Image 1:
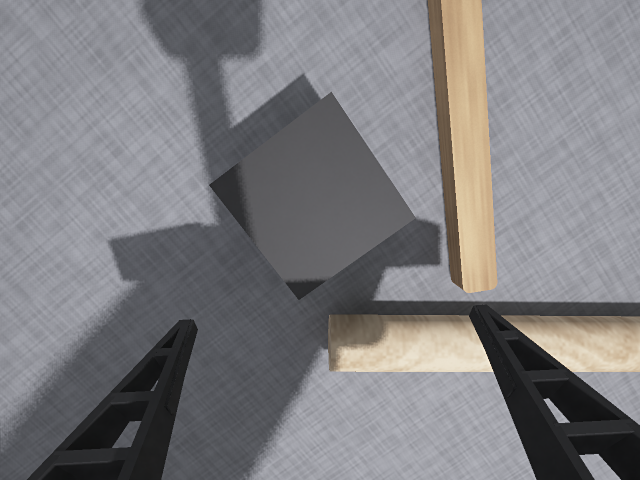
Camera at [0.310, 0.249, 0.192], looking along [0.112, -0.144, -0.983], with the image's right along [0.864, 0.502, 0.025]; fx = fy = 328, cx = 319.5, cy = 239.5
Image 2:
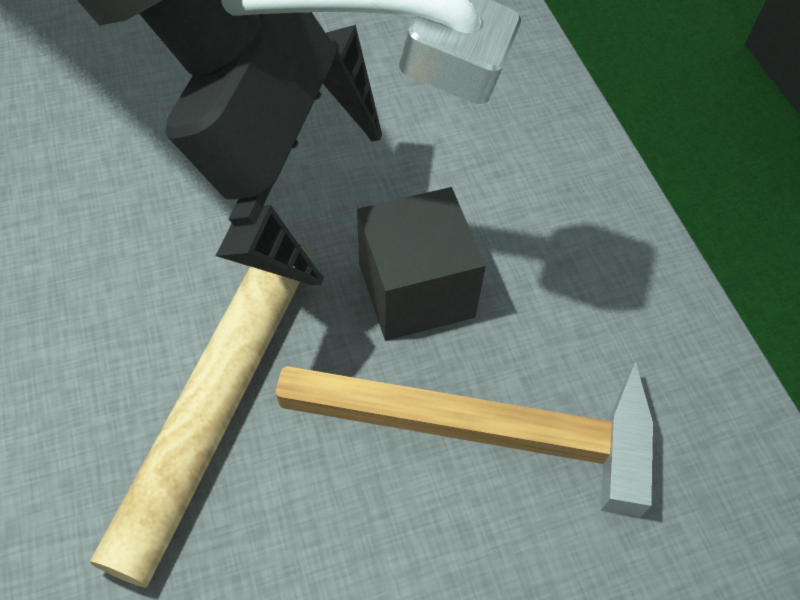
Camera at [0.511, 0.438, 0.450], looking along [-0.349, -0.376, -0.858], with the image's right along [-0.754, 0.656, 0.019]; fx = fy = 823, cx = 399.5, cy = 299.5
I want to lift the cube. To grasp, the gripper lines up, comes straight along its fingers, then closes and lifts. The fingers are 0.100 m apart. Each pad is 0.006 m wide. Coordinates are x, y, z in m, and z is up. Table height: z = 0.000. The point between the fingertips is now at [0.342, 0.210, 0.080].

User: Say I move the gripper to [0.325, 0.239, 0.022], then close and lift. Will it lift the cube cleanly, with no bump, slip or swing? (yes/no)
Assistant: yes

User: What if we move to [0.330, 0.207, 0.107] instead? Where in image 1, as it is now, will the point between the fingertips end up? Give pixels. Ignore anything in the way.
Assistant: [296, 346]

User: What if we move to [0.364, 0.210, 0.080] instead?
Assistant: [385, 344]
